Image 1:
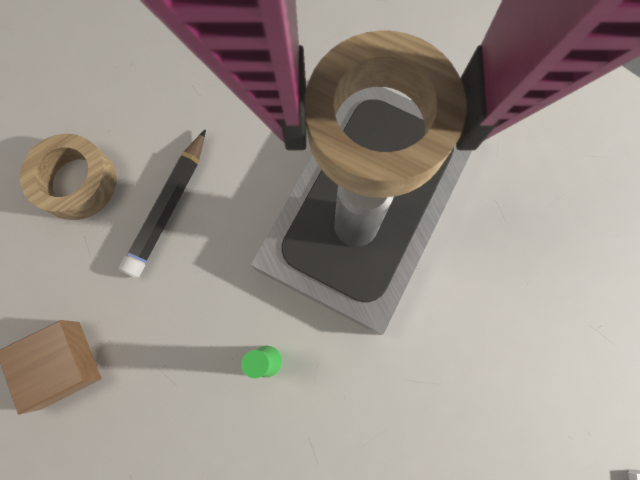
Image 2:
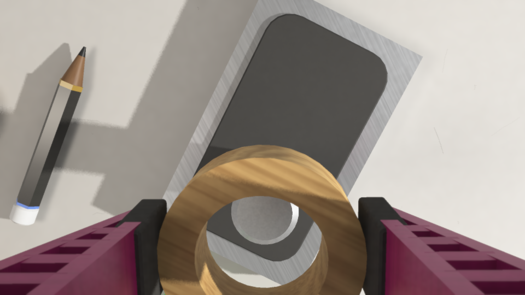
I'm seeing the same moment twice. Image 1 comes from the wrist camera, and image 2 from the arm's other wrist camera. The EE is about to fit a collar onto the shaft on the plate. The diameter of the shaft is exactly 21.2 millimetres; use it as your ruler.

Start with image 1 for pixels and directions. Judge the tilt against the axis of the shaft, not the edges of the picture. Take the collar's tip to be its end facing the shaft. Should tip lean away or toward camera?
toward
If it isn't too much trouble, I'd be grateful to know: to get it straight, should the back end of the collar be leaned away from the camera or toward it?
Away
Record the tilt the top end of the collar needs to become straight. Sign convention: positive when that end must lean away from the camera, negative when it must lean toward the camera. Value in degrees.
3°
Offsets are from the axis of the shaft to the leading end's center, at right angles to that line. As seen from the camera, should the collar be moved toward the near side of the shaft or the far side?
near
